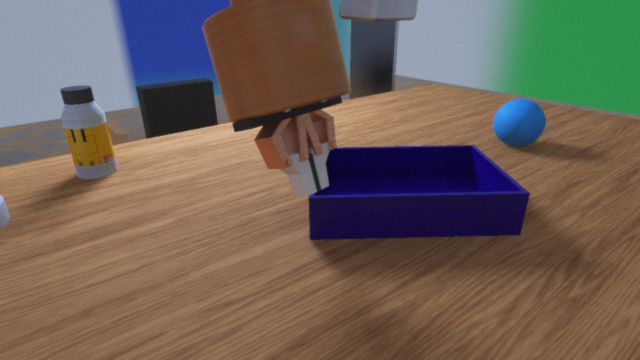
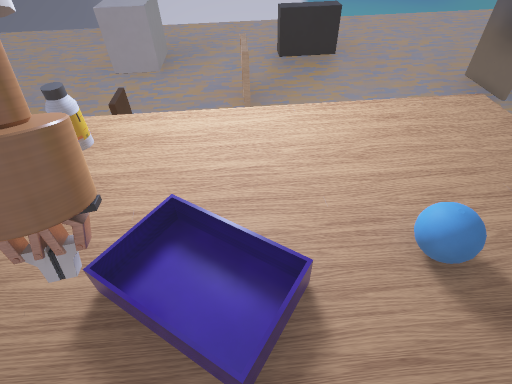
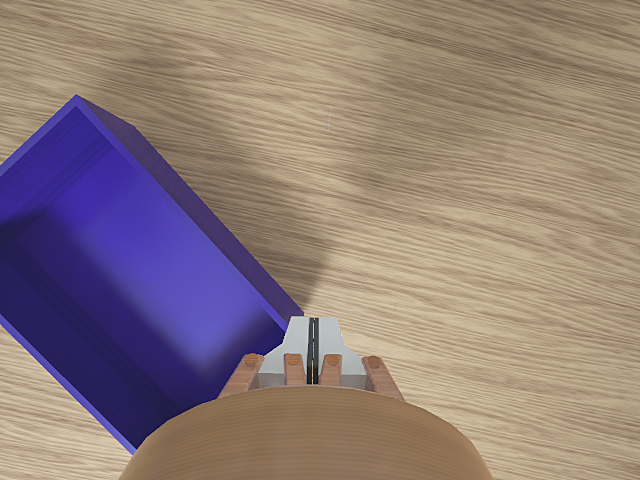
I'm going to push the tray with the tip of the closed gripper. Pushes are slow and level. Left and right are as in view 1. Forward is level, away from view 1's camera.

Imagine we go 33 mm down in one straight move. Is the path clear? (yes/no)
no
